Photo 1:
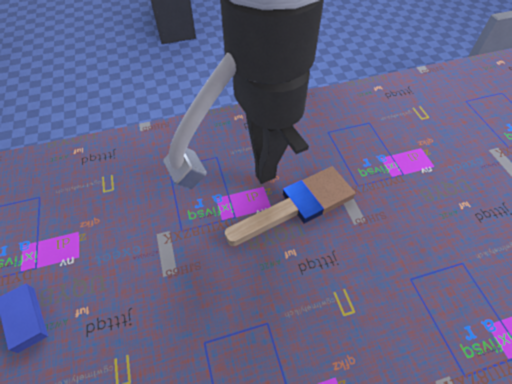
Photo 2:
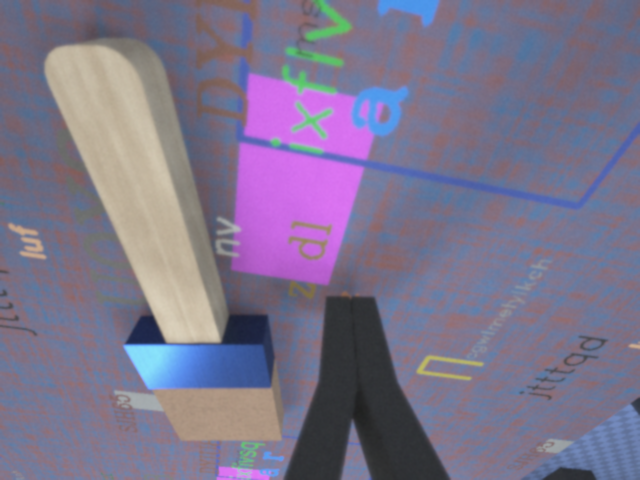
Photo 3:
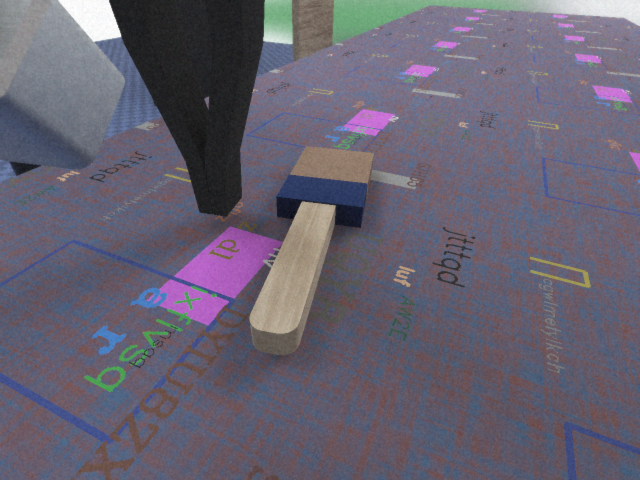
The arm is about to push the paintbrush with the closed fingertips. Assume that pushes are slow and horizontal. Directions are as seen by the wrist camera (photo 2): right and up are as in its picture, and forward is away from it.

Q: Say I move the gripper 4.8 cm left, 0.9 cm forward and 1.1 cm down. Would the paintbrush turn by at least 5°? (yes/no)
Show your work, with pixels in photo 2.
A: The push goes from (348, 318) to (208, 344).
In photo 2, it goes mostly left.
The center of mass is at (203, 340). Projected to the push's height, it's at (201, 346).
The push's line passes through the center of mass.
Pushing left, through the center of mass, slides it with almost no turn.
Answer: no
